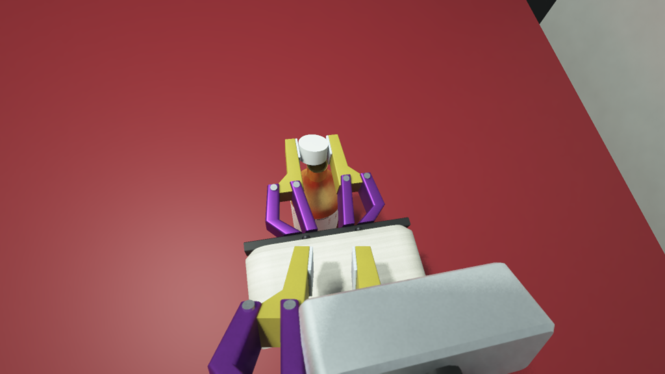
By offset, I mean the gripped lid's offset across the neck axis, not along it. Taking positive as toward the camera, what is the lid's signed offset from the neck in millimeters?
+2 mm

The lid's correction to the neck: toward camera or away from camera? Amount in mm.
Away from camera, 2 mm.

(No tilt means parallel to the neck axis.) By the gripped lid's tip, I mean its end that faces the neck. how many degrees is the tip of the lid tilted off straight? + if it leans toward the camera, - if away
+23°

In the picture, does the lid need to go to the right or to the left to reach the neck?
It needs to go to the right.
